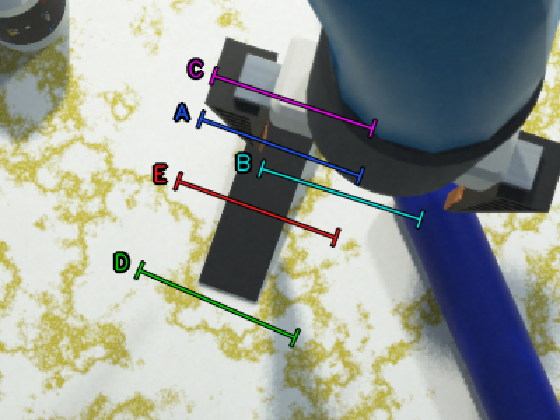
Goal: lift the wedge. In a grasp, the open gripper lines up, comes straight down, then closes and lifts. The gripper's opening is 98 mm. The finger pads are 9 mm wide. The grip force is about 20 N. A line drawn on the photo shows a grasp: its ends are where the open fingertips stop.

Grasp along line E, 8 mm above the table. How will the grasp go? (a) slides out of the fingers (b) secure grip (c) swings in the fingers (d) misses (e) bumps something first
b
